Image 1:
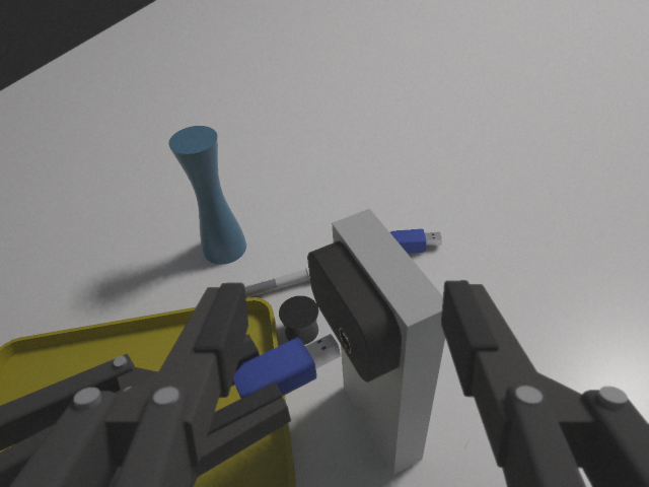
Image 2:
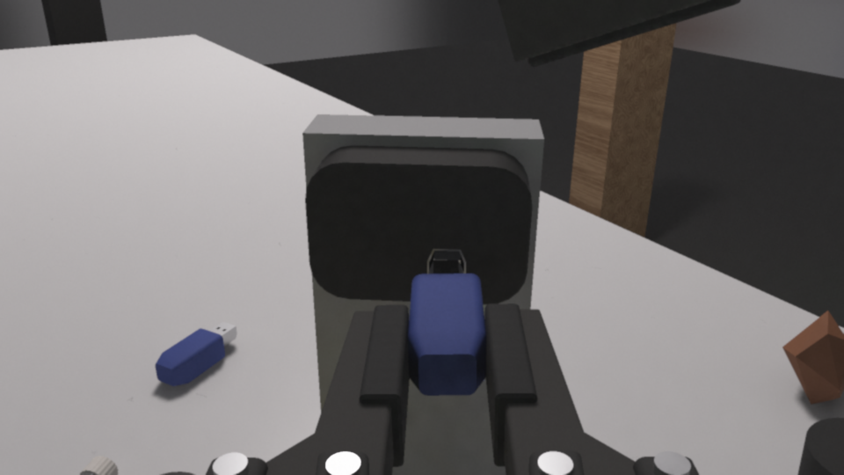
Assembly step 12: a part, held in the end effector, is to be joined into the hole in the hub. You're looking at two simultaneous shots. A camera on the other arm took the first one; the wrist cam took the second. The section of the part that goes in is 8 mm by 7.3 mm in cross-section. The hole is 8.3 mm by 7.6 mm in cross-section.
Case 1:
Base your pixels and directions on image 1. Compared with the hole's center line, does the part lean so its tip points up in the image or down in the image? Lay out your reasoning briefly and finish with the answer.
Tip at (335, 343)
30 mm back along its center line: (265, 378)
If it were straight, that would be at (264, 375)
The difference has a component of 2.9 px down in the image
At about 2.7 px/mm, that's 2.9 / 2.7 = 1.1 mm
Its back end leans asin(1.1 / 30) = 2° that way, so its tip points up in the image
=> up
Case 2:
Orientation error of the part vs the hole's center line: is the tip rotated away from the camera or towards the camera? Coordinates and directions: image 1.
away
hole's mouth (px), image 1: (344, 339)
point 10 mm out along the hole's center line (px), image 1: (322, 349)
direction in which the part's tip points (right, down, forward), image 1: [0.88, -0.38, 0.30]
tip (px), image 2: (446, 273)
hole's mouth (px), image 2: (446, 265)
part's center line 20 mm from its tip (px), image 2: (446, 317)
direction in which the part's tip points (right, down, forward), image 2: [0.03, -0.42, 0.91]
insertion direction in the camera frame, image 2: [0.08, -0.42, 0.90]
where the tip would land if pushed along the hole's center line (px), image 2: (446, 265)
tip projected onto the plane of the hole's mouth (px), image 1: (344, 339)
